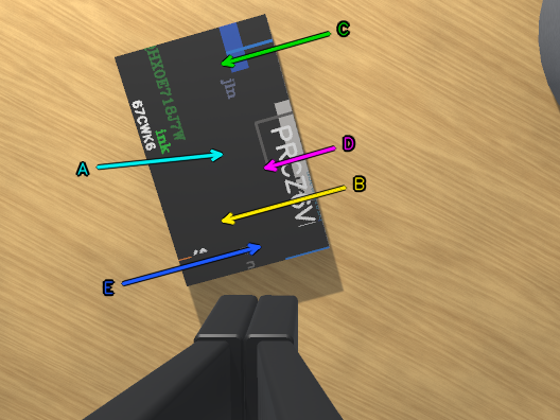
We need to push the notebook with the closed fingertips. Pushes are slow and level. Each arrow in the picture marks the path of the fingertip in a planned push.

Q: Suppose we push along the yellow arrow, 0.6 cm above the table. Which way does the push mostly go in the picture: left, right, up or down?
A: left

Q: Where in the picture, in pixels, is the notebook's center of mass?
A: [226, 154]

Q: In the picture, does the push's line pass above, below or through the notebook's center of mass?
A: Below it

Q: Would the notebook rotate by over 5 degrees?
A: Yes
